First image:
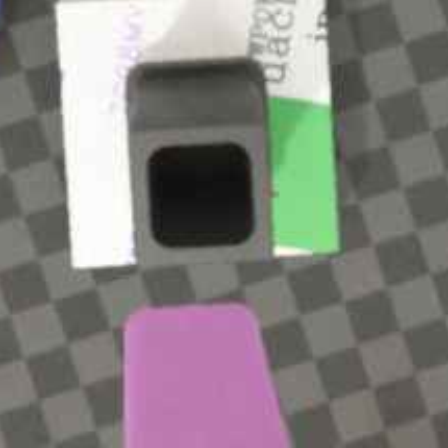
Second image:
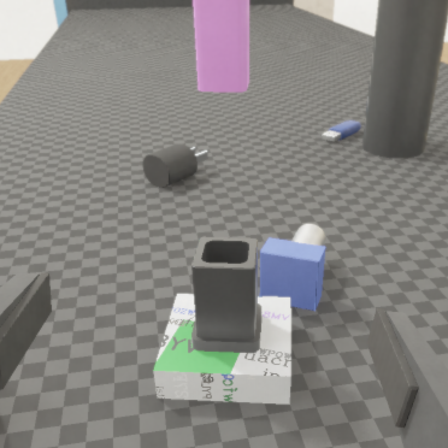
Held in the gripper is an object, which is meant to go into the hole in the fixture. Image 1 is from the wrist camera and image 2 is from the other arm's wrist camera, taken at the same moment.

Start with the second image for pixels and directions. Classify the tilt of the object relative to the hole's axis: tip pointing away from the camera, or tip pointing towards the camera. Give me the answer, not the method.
Away

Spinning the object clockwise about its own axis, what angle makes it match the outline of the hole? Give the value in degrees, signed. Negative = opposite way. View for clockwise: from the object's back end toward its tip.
-1

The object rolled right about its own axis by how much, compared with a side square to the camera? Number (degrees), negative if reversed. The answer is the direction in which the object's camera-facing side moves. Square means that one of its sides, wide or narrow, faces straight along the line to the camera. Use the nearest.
-7

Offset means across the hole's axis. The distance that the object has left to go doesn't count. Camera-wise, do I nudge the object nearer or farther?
nearer

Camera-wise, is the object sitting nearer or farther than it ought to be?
farther
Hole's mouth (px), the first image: x=200, y=195
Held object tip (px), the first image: x=192, y=371
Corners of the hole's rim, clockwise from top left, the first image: x=145, y=146, x=250, y=140, x=256, y=244, x=151, y=250
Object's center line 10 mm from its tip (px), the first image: x=198, y=417
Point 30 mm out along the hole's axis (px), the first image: x=204, y=272
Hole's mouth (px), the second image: x=225, y=251
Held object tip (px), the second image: x=224, y=84
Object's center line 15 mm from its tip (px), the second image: x=222, y=32
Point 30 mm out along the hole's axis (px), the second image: x=223, y=174
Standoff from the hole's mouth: 59.0 mm
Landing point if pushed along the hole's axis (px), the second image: x=228, y=249
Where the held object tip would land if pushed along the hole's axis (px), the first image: x=189, y=191

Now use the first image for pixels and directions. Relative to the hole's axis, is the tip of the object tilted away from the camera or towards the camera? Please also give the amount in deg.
0 degrees
